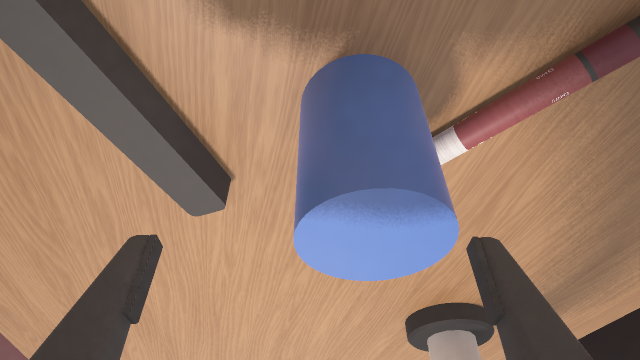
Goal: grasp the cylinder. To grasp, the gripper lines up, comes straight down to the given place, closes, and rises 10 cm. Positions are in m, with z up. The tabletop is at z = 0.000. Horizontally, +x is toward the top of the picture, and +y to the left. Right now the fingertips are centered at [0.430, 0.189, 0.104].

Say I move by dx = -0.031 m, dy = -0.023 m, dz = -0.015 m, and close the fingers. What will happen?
The fingers miss it, and close on air.
